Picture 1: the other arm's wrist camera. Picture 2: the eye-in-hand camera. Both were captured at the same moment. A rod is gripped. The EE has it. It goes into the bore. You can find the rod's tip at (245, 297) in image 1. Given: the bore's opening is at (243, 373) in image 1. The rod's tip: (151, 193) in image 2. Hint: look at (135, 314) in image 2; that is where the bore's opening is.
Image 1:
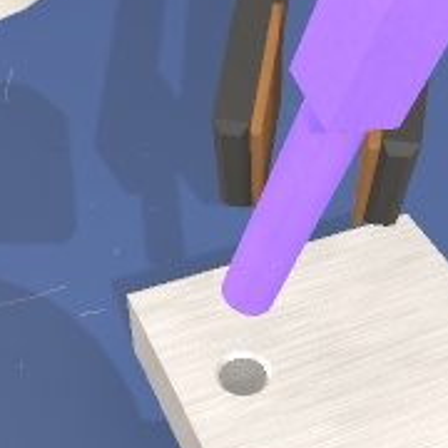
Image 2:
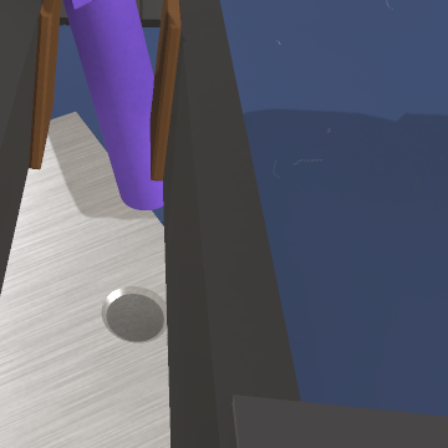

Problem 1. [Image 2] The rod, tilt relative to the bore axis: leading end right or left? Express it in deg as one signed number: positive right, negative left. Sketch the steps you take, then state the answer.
Leading end at (151, 193)
30 mm back along its center line: (111, 46)
If it were straight, that would be at (172, 49)
The difference has a component of 60.3 px left
At about 7.12 px/mm, that's 60.3 / 7.12 = 8.5 mm
Its top leans asin(8.5 / 30) = 16° that way, so its leading end points right
Answer: 16
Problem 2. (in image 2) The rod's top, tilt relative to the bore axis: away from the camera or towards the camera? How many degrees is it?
0°
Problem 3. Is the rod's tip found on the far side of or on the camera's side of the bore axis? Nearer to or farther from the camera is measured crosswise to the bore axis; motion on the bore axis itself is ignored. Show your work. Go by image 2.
Image 2: leading end at (151, 193), bore at (135, 314)
Image 1: leading end at (245, 297), bore at (243, 373)
Let g be the gap along the axis, d the offset away from image 2's camera, and s the offset to the right in image 2
s ≈ -0.4 mm
In image 2 it looks 19.0 mm out along the axis: 0.59 g + 0.8 d = 19.0
In image 1 it looks 13.3 mm out along the axis: 0.62 g - 0.77 d + 0.15 s = 13.3
Solving: g = 26.6 mm, d = 4.1 mm
Answer: far side
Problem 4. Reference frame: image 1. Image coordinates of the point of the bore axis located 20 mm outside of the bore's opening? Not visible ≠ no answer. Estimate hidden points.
(246, 306)
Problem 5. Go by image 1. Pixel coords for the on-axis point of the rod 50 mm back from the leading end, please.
(366, 53)
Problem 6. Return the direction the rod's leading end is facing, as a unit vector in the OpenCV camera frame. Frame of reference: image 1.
[-0.31, 0.51, 0.80]
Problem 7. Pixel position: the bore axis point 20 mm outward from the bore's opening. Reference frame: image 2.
(146, 239)
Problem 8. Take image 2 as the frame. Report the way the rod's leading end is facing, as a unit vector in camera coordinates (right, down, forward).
[0.23, 0.74, 0.63]
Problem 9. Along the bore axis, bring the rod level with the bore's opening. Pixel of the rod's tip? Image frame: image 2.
(136, 294)
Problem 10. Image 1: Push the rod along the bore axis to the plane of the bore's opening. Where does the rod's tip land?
(241, 388)
